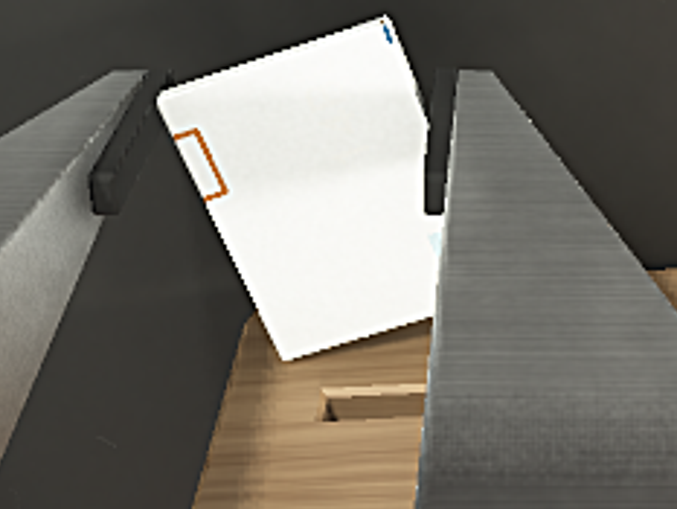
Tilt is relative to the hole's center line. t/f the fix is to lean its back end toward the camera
true

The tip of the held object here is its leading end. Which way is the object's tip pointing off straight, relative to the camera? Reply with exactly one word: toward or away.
toward

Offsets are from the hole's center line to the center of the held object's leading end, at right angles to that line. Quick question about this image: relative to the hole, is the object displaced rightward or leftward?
It's displaced leftward.

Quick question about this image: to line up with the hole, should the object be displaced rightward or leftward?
It should be displaced rightward.

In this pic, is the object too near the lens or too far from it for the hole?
Too far

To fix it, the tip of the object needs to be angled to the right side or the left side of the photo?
It needs to be angled to the left side.
